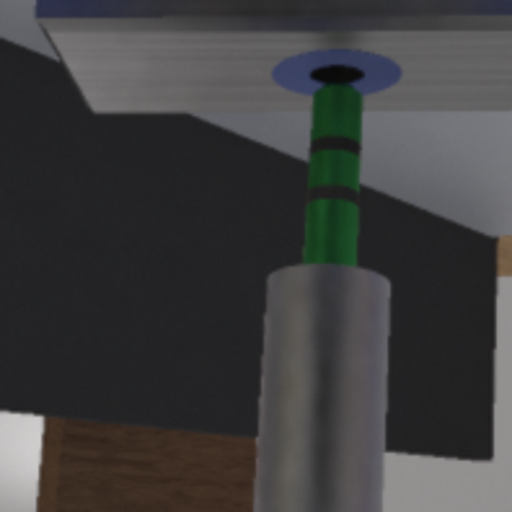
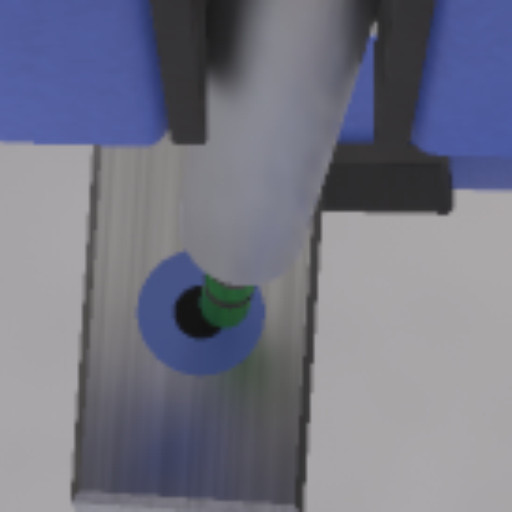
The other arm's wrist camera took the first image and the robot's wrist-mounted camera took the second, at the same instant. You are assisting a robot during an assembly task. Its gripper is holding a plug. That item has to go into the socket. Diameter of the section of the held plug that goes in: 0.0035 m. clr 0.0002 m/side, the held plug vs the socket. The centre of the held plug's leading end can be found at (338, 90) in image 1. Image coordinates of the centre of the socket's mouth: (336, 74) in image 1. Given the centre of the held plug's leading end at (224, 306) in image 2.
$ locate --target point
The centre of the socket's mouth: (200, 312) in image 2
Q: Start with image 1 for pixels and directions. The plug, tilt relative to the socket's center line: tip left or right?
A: right

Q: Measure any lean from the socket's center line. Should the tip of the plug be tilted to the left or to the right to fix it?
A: The tip should be tilted to the left.

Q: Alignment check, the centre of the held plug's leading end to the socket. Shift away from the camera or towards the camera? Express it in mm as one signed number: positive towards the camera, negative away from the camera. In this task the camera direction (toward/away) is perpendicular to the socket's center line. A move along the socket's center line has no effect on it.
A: -2

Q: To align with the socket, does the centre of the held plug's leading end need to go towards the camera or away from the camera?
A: away

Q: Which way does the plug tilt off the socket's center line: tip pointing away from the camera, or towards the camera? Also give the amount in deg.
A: 6 degrees away

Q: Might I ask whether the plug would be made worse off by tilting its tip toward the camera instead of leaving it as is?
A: No
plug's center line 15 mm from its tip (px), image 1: (328, 297)
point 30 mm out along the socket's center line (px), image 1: (337, 502)
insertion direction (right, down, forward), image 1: [0.00, -0.99, 0.16]
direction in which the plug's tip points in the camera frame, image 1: [0.05, -0.96, 0.27]
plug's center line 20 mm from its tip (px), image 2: (252, 181)
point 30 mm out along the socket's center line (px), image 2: (176, 129)
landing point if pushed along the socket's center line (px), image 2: (224, 315)
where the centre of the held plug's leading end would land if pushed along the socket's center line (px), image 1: (338, 65)

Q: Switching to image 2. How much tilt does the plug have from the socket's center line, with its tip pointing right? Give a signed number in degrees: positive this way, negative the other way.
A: -7
